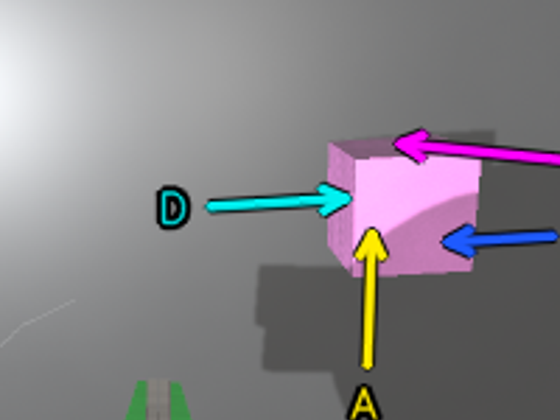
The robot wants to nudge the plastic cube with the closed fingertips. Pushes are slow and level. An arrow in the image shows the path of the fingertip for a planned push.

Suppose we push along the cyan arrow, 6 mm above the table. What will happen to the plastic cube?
It slides along with almost no turn.
